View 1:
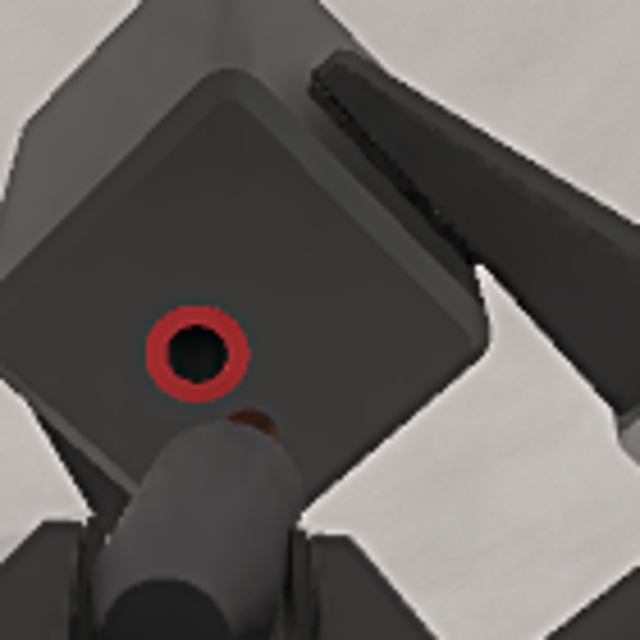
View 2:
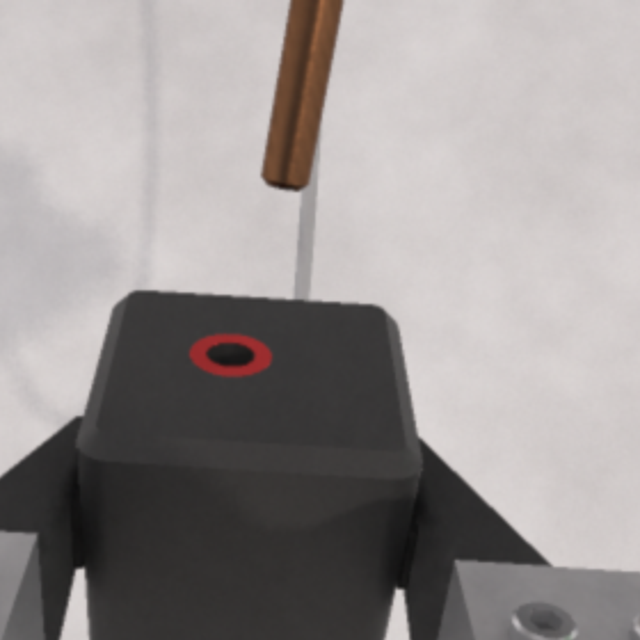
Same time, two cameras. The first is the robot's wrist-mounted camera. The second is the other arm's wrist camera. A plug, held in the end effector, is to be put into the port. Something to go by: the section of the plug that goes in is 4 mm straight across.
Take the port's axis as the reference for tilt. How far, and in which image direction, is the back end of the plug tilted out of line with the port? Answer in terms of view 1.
5.3° to the left
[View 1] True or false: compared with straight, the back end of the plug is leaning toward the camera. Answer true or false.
true
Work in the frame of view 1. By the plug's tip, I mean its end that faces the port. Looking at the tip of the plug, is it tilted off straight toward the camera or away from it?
Away
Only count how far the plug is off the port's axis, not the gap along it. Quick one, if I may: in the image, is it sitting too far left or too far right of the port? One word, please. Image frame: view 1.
right
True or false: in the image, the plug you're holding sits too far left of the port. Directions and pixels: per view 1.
False
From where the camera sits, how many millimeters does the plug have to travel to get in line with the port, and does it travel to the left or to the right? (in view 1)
3.8 mm, to the left
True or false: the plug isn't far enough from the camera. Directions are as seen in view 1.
True
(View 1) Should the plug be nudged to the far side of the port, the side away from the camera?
Yes
